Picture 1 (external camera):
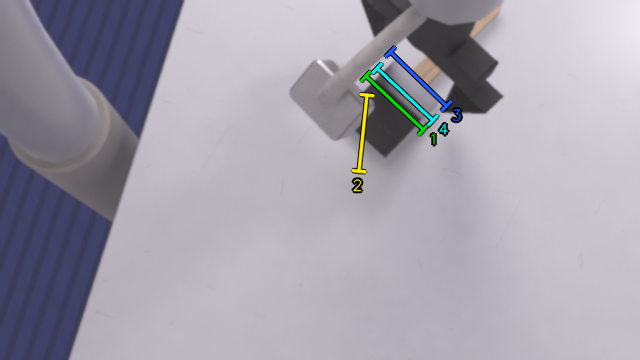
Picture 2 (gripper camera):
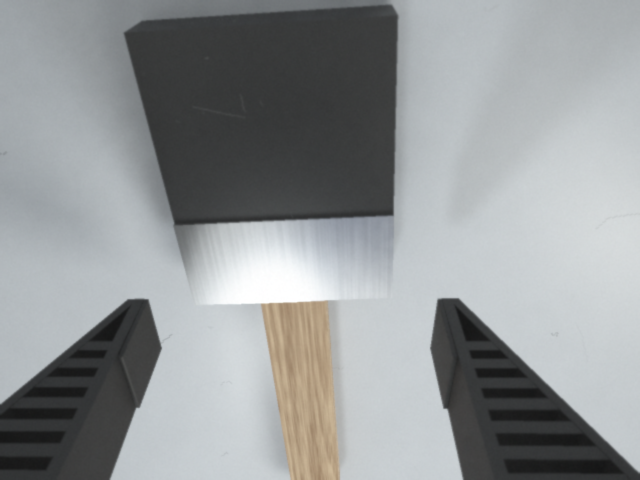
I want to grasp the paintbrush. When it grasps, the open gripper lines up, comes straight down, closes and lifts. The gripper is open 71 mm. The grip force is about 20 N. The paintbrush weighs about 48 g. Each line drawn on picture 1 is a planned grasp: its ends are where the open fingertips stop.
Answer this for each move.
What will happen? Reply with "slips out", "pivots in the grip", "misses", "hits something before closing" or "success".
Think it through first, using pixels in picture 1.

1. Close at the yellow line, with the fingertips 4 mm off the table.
Open fingertips: (358, 171) and (366, 95)
Way in: a finger hits the paintbrush at (363, 91).
Answer: hits something before closing
